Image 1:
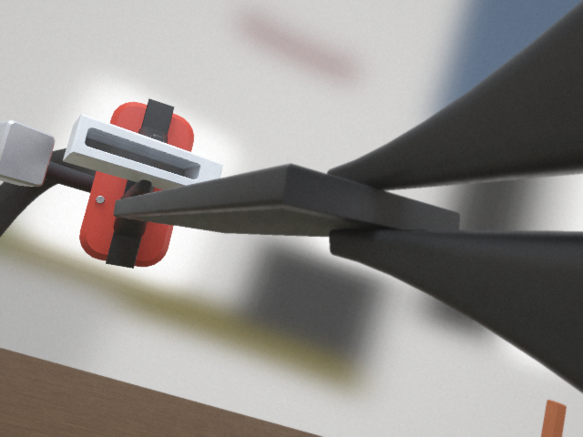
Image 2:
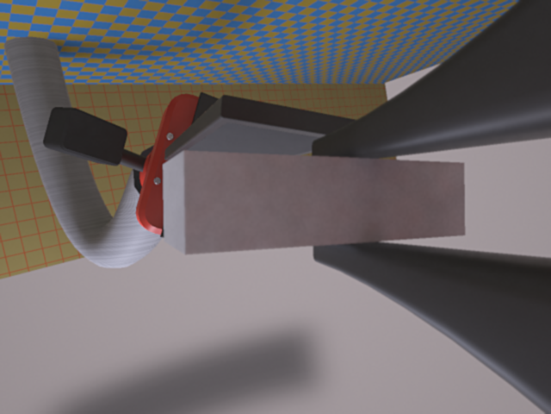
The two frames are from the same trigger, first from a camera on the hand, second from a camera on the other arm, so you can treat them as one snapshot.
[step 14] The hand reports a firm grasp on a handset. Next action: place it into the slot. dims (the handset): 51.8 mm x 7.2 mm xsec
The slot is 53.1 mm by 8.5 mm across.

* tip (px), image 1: (175, 217)
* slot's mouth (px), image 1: (147, 155)
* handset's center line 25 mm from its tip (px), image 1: (197, 216)
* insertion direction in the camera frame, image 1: [-0.58, 0.02, 0.81]
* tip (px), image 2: (298, 119)
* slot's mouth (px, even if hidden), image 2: (278, 201)
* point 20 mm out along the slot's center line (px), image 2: (253, 202)
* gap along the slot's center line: 16 mm
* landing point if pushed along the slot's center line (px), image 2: (323, 108)
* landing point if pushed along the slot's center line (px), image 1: (163, 218)

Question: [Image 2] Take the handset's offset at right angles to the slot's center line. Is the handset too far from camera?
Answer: Yes

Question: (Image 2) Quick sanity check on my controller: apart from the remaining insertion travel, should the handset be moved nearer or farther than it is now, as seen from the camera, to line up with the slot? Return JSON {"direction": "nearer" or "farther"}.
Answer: {"direction": "nearer"}

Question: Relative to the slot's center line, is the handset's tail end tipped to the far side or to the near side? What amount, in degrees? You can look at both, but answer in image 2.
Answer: 0°

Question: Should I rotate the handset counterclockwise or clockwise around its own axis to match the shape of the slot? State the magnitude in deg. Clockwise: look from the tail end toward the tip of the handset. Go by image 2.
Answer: 5° clockwise

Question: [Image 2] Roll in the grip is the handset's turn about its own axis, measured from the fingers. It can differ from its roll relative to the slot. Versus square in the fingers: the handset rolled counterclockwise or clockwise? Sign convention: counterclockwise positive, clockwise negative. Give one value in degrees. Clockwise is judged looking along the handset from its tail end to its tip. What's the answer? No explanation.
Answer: -11
